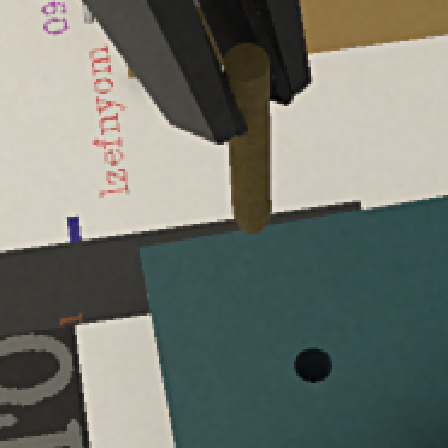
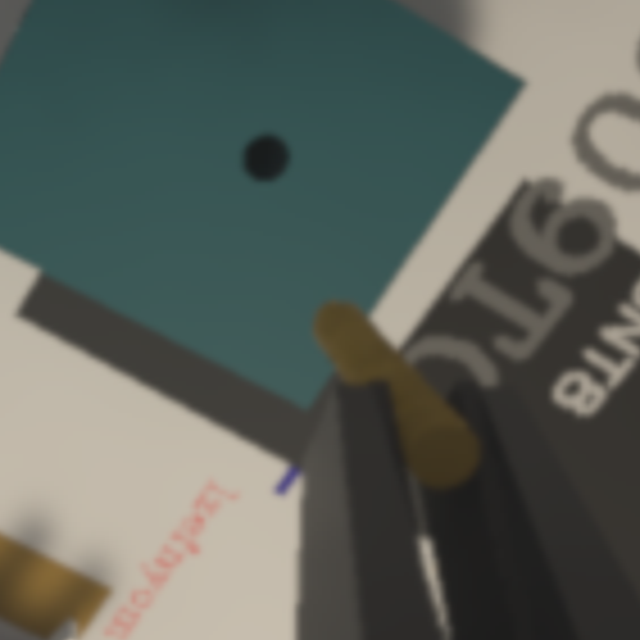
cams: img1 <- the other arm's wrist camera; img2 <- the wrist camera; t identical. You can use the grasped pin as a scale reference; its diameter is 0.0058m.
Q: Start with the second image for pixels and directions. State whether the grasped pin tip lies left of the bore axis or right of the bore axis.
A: Right
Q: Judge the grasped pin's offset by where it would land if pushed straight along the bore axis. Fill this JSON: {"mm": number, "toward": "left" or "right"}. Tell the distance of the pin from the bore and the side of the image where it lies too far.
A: {"mm": 2.4, "toward": "right"}
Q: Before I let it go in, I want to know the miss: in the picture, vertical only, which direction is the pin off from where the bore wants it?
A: Down
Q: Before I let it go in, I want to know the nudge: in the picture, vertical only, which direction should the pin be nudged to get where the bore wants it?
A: Up
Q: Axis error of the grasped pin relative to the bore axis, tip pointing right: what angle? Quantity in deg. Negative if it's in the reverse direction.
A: 0
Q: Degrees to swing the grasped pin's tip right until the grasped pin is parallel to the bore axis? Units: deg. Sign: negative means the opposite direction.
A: 0
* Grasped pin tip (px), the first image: [252, 223]
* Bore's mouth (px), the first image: [313, 365]
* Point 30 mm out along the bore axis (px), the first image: [317, 273]
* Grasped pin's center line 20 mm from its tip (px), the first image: [249, 143]
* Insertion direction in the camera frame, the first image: [0.01, 0.37, 0.93]
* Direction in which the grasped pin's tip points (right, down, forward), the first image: [0.01, 0.37, 0.93]
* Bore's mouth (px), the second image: [266, 158]
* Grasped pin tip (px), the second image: [331, 316]
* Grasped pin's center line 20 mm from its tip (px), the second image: [383, 380]
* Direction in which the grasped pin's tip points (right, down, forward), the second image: [-0.01, -0.39, 0.92]
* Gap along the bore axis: 31.1 mm
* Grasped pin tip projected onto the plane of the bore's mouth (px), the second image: [276, 248]
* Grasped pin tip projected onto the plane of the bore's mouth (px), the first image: [256, 322]
